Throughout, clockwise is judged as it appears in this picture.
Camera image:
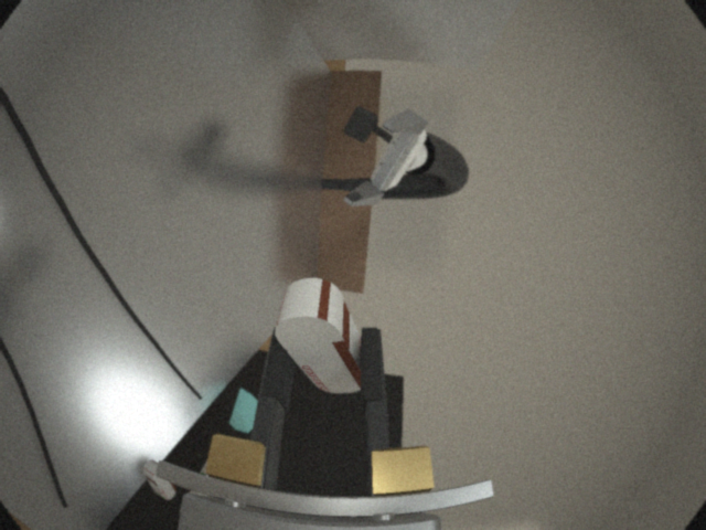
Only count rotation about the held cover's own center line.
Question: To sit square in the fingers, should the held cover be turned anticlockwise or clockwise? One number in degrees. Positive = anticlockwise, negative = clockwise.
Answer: -16
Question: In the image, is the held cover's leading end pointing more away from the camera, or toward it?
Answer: away
